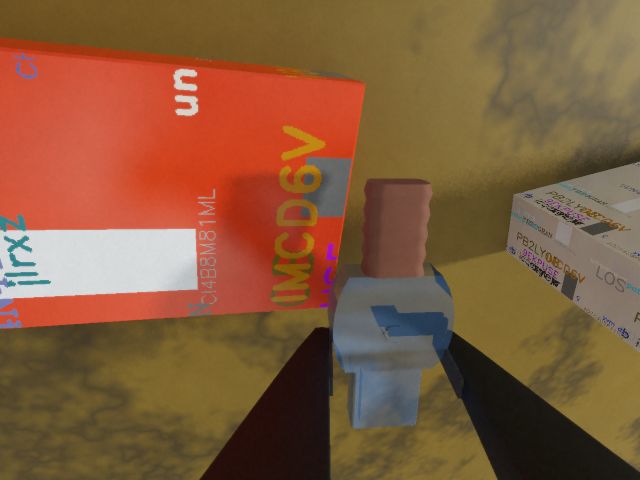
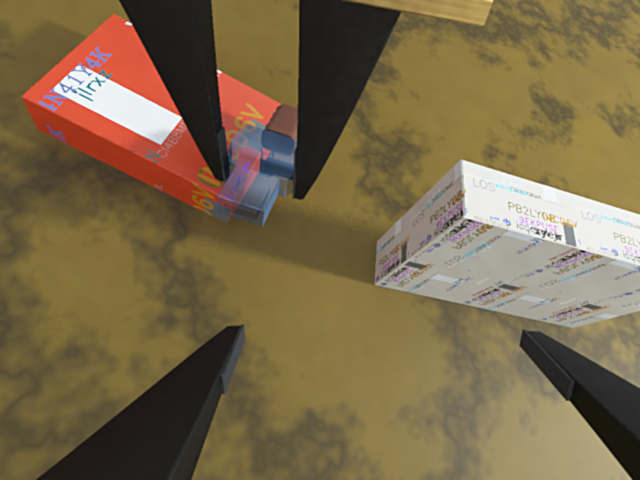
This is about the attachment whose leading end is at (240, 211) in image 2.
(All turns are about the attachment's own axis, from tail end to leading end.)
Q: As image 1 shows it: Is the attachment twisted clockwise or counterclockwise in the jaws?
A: Counterclockwise

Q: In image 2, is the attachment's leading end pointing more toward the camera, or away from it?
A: Toward

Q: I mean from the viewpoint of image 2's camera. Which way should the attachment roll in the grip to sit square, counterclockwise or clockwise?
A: Counterclockwise

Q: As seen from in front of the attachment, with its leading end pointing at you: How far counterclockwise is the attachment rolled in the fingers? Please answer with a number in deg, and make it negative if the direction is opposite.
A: -6.1

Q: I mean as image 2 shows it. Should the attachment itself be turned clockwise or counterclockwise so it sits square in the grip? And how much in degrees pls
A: 6.1 degrees counterclockwise
